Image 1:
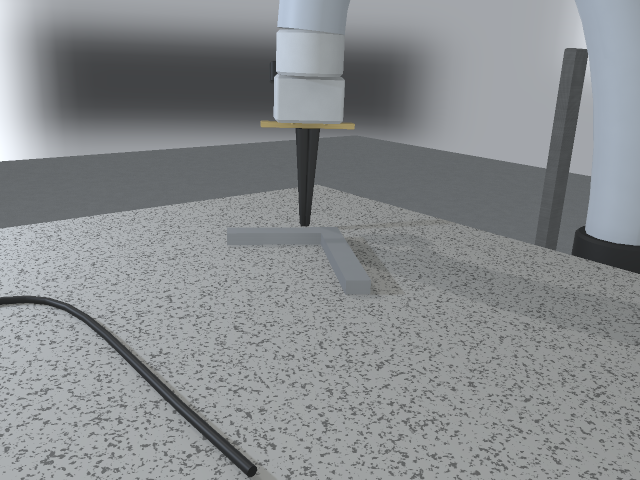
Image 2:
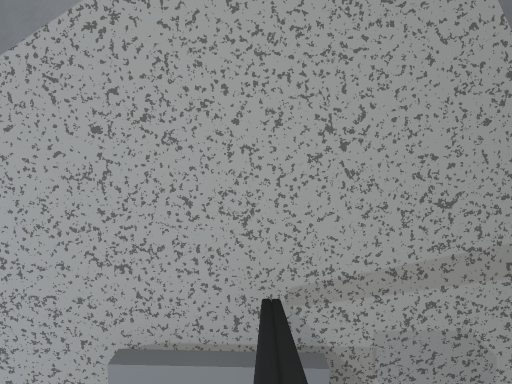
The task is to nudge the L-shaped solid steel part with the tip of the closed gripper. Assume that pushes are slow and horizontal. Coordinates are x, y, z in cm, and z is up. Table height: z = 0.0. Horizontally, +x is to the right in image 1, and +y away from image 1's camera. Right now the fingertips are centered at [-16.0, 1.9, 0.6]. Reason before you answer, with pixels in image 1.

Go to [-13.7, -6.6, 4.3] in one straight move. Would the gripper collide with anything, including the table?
Path of the gripper's tip: [304, 225] to [327, 213]
Height above the table: 0.6 cm to 4.3 cm
Nothing is in the way.
Answer: No.
